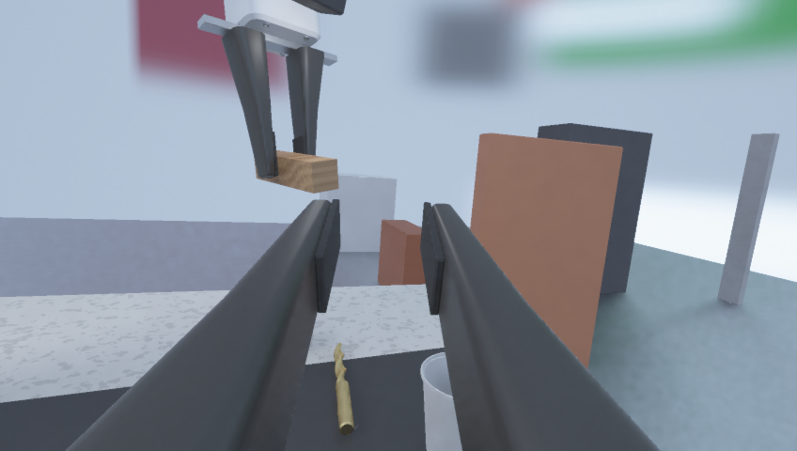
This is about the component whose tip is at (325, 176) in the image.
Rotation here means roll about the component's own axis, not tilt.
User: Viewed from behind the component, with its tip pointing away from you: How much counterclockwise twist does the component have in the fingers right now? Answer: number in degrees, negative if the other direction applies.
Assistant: -9.2
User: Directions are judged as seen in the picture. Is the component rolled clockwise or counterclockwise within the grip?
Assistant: Counterclockwise
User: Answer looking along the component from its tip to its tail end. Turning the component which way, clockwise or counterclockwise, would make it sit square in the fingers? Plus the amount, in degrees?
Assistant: 9.2° clockwise
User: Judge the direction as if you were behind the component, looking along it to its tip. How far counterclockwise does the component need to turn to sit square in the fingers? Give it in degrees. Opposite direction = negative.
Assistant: 9.2
